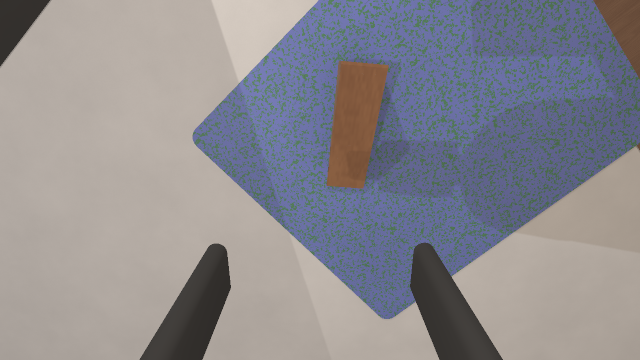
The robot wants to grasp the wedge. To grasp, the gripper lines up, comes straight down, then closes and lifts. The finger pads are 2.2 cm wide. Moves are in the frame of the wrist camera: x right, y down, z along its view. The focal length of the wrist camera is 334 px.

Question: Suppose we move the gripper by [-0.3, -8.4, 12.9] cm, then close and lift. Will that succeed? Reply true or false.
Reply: false

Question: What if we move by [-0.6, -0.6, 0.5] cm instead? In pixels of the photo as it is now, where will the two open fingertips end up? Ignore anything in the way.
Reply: [216, 248] and [391, 248]

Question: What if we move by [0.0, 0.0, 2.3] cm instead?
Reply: [243, 255] and [397, 254]

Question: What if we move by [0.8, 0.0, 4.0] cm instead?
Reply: [267, 247] and [405, 246]

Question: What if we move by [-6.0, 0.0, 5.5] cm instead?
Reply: [144, 241] and [270, 241]

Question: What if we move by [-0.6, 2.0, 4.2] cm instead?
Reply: [240, 286] and [375, 285]

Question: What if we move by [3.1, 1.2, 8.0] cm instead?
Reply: [316, 253] and [426, 253]

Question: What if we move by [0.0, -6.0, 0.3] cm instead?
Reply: [231, 108] and [409, 108]
